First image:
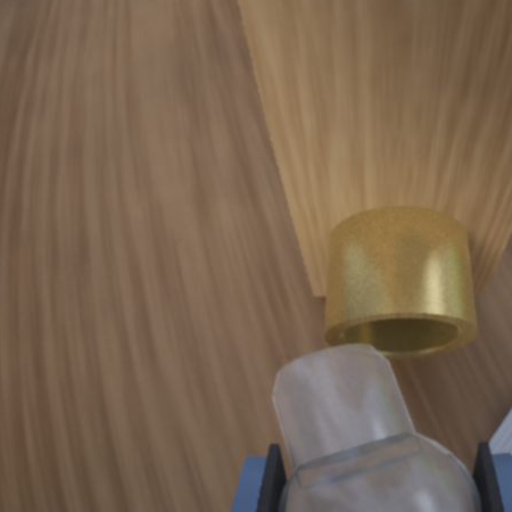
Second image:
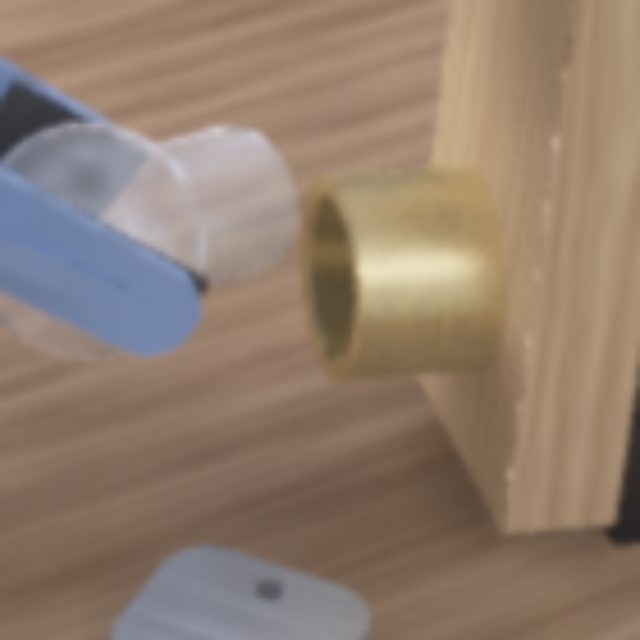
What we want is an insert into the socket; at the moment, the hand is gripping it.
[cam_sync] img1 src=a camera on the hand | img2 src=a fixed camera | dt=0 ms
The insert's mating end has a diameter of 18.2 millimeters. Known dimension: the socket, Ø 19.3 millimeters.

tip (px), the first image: [325, 364]
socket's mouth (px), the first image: [400, 339]
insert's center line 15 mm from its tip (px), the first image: [356, 457]
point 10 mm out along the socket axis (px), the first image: [402, 398]
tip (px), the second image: [262, 194]
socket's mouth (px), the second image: [330, 278]
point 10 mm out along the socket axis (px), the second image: [249, 284]
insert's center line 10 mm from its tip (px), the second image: [193, 212]
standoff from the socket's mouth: 5.7 mm
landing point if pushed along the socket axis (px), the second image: [307, 190]
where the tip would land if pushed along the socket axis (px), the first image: [327, 329]

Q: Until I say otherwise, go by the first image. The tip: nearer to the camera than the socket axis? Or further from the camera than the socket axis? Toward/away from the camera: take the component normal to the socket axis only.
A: nearer

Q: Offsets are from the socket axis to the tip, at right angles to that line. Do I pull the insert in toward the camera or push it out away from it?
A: Push it out away from the camera, 5.0 mm.

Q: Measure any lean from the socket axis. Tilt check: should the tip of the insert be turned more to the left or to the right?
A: right

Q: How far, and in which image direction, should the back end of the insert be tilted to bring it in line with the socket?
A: 18° to the left

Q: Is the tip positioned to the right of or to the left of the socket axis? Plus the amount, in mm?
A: left, 11.7 mm

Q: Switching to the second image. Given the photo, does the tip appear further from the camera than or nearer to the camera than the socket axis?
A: further
